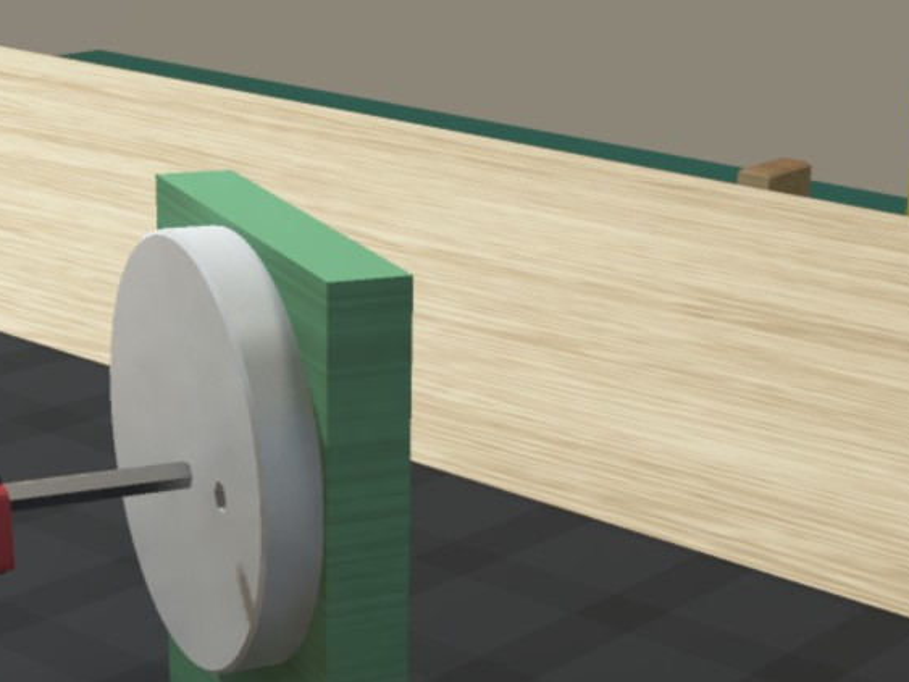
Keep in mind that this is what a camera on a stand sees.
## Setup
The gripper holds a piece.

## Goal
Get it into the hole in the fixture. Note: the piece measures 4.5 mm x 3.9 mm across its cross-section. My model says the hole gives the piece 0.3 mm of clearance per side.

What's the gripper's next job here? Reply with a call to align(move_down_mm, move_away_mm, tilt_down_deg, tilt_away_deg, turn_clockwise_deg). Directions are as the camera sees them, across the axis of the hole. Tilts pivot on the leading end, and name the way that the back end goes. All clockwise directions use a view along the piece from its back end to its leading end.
align(4.1, -0.7, 0, 0, 10)
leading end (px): (188, 474)
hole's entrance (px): (220, 497)
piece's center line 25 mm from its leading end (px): (25, 495)
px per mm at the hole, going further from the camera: 2.1
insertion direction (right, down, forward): [0.85, -0.15, 0.51]
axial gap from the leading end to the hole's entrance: 4.3 mm
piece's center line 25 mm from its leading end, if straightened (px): (25, 495)
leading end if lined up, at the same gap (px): (193, 500)
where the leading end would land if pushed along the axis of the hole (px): (215, 471)
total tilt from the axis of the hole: 0 deg
